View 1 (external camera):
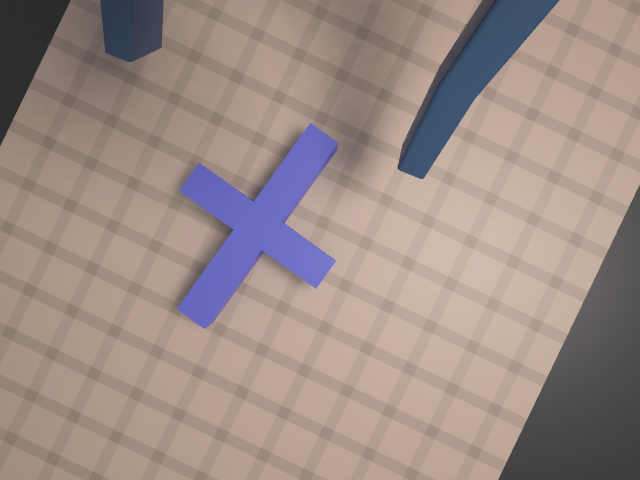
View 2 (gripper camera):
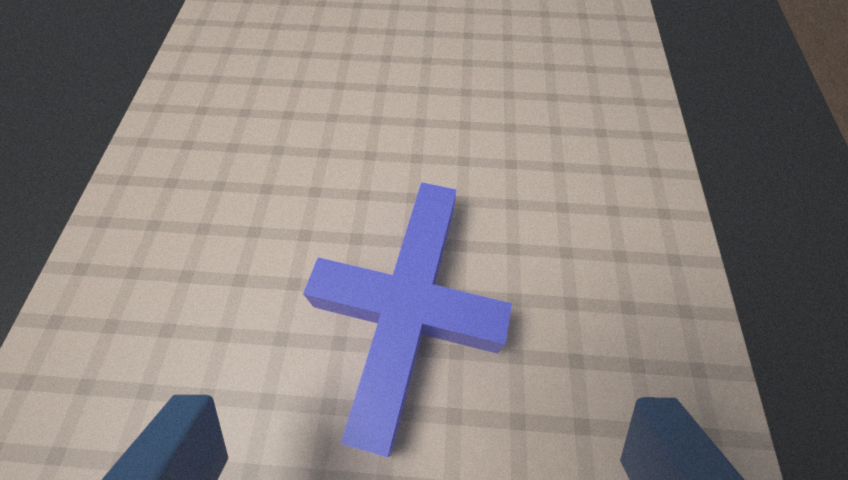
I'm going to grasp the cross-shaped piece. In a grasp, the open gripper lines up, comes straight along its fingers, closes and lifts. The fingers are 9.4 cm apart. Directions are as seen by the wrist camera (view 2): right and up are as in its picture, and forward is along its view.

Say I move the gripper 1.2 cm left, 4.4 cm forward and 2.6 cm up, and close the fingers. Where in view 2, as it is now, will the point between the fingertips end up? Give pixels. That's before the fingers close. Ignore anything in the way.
(389, 294)

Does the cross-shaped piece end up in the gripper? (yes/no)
yes
